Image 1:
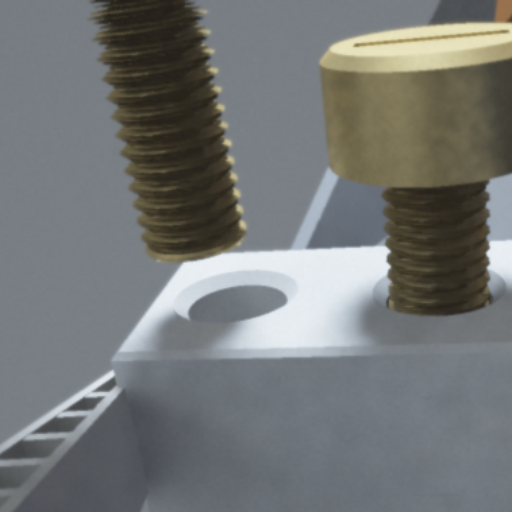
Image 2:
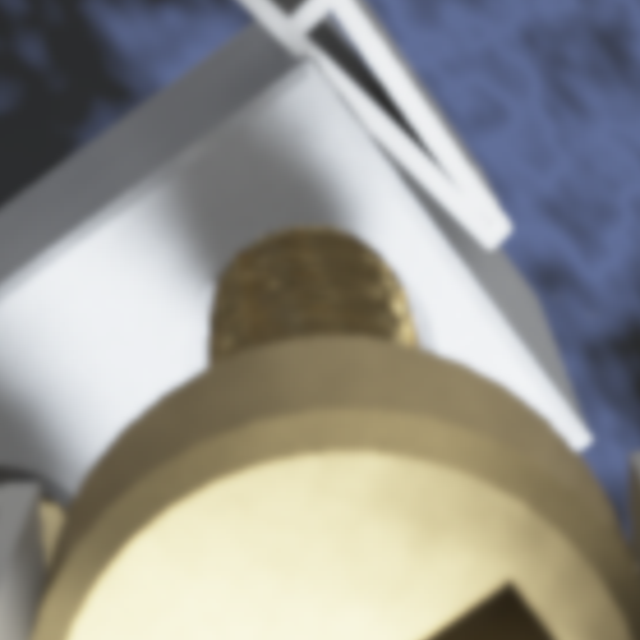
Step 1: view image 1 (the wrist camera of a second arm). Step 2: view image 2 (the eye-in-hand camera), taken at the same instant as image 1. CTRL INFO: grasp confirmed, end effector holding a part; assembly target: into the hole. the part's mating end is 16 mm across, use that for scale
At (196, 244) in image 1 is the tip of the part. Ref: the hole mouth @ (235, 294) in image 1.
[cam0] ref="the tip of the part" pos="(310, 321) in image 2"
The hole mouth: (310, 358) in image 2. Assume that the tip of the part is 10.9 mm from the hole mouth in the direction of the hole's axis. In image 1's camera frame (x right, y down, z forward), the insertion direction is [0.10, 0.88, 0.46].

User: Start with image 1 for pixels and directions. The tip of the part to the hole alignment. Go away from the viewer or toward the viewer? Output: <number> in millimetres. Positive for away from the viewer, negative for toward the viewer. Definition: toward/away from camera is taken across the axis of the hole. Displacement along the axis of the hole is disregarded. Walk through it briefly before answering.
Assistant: Image 1: leading end at (196, 244), hole at (235, 294)
Image 2: leading end at (310, 321), hole at (310, 358)
Let g be the gap along the axis, d the offset away from image 1's camera, and s the offset to the right in image 1
s ≈ -4.7 mm
In image 1 it looks 8.6 mm out along the axis: 0.92 g + 0.4 d + 0.01 s = 8.6
In image 2 it looks 0.1 mm across the axis (right is positive): 0.8 d - 0.61 s = 0.1
Solving: g = 10.9 mm, d = -3.5 mm
So: 3.5
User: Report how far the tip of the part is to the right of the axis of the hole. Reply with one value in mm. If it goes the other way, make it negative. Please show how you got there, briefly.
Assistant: Leading end at (196, 244), hole at (235, 294)
Gap along the axis ≈ 10.9 mm
Pushed straight in, it lands at (208, 307)
Its miss has a component of 29.4 px to the left
Scale that way ≈ 6.24 px/mm
Offset = 29.4 / 6.24 = 4.7 mm
So: -4.7
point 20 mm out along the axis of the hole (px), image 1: (216, 175)
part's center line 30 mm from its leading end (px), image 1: (152, 37)
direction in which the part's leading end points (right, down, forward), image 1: [0.13, 0.88, 0.46]
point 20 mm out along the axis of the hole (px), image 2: (312, 428)
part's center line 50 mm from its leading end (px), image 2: (328, 512)
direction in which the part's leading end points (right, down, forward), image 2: [0.02, -0.25, 0.97]
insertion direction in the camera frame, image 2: [0.03, -0.28, 0.96]
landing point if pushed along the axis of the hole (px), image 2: (309, 288)
